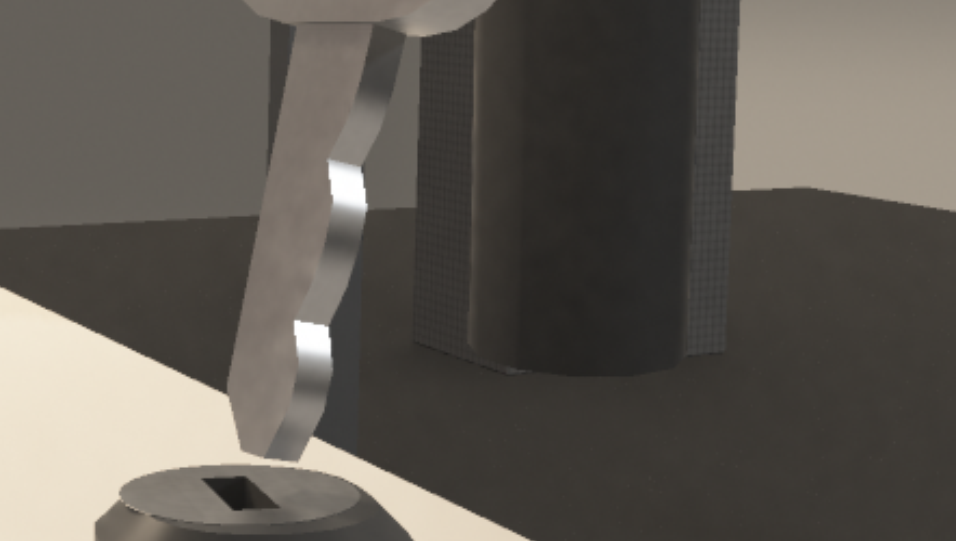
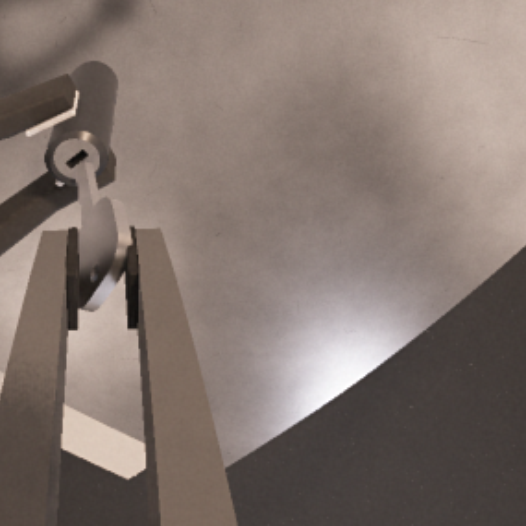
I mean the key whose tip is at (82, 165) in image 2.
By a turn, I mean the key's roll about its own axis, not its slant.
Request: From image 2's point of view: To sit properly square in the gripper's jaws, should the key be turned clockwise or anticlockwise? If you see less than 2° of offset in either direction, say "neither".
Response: Anticlockwise
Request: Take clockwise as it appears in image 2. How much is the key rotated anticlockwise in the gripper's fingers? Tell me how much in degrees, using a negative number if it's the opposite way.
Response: -27.6
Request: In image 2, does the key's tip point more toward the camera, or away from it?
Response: Away
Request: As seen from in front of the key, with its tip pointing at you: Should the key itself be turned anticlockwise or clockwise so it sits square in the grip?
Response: Clockwise
